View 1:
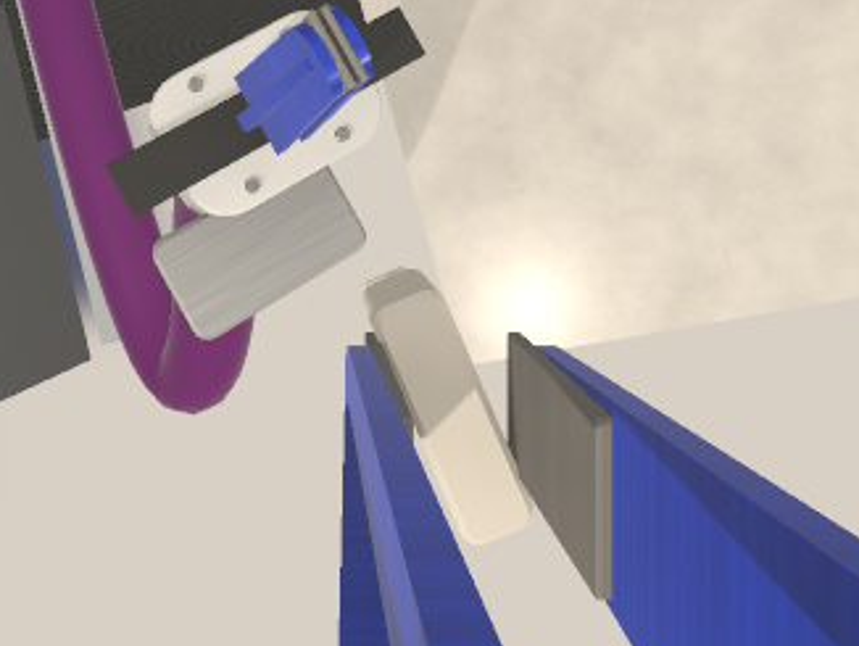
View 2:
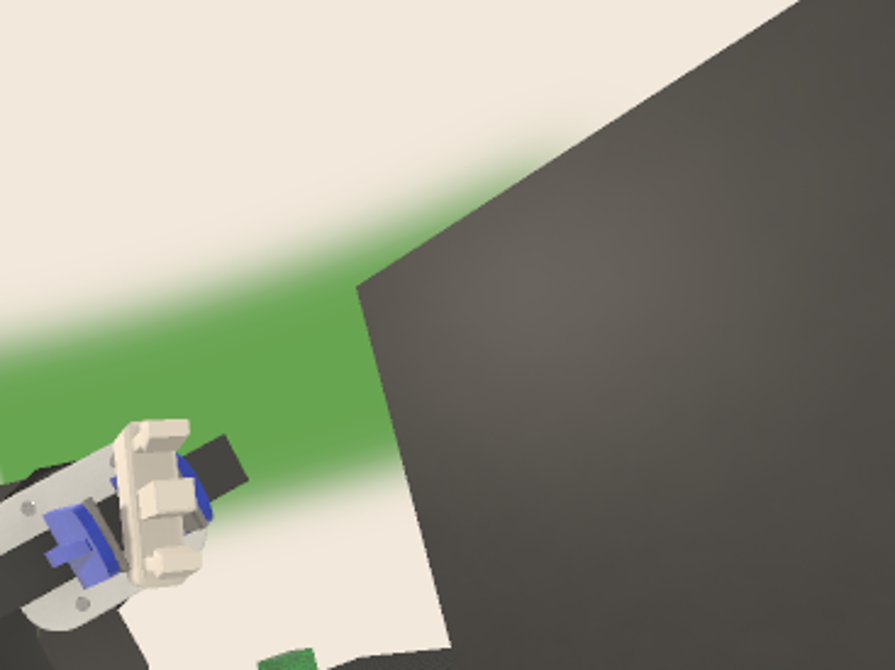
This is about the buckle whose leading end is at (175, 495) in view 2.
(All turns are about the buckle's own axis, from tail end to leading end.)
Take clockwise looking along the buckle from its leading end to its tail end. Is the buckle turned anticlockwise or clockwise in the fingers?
clockwise
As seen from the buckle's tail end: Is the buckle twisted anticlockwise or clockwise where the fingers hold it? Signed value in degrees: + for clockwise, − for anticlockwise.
-23
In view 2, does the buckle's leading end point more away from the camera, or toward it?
toward
